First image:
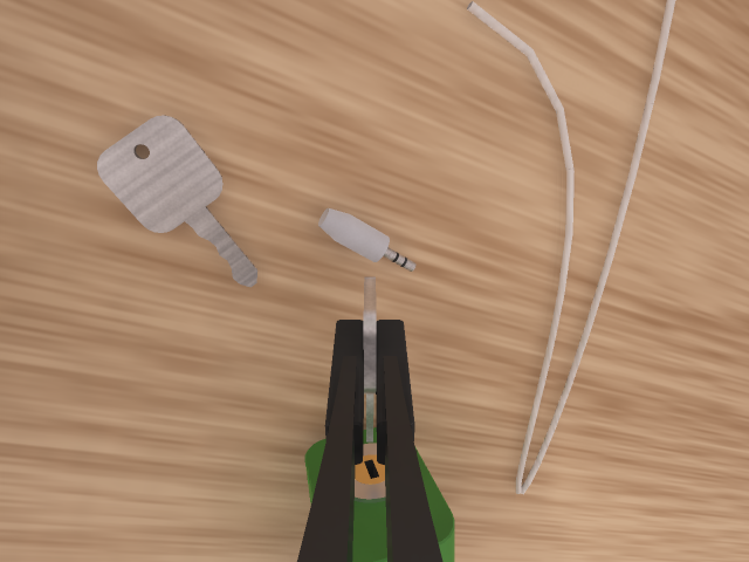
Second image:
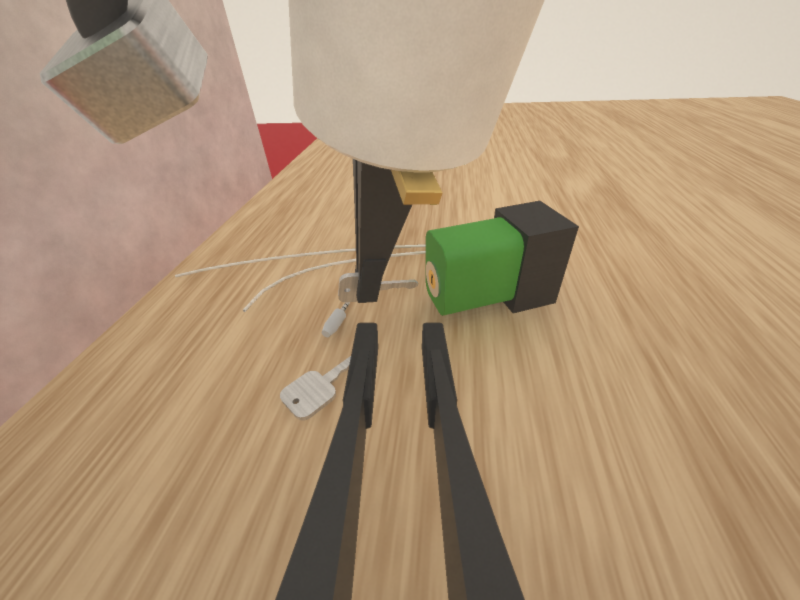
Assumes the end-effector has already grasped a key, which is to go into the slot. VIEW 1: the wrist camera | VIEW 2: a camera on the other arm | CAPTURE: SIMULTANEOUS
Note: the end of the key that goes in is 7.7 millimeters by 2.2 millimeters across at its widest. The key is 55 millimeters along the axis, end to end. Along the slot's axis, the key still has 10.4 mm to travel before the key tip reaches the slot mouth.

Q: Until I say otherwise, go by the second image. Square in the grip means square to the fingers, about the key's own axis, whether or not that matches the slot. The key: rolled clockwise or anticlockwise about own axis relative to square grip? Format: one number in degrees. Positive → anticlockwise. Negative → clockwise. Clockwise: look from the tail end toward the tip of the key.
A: 0
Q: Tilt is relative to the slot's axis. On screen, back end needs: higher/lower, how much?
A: Lower, 8°
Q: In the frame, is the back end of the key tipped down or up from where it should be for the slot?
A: up
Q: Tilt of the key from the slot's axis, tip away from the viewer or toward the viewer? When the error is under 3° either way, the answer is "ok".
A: away
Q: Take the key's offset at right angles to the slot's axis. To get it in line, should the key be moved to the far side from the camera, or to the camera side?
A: To the camera side, 1.6 mm.
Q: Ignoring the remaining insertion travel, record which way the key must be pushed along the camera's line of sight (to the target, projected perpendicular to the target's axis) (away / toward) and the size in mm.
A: Toward, 1.6 mm
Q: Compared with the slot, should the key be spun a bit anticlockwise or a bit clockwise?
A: anticlockwise
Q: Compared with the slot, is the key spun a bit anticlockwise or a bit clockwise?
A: clockwise
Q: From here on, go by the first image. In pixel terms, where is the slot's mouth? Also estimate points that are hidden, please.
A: (371, 469)
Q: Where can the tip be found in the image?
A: (370, 439)
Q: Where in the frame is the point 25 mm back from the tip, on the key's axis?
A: (370, 379)
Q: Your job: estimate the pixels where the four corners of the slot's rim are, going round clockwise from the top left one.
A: (363, 461), (372, 459), (379, 476), (370, 479)
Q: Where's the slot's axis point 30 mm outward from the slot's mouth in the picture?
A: (366, 390)
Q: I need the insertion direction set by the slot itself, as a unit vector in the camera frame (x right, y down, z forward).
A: [0.06, 0.93, 0.36]
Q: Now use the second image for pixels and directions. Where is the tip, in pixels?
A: (417, 283)
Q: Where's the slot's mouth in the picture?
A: (432, 279)
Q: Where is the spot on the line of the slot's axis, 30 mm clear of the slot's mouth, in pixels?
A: (390, 288)
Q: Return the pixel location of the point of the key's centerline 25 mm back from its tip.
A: (382, 286)
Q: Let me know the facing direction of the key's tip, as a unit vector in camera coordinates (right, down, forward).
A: [0.96, -0.07, 0.28]
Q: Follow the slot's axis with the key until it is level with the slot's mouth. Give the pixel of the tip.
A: (431, 280)
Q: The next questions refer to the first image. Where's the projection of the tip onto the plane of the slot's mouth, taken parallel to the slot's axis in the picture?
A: (371, 464)
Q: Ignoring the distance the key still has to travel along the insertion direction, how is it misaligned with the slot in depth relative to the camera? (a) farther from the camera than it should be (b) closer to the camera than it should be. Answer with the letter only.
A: a
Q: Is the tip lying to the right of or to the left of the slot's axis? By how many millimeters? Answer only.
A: right, 0.2 mm
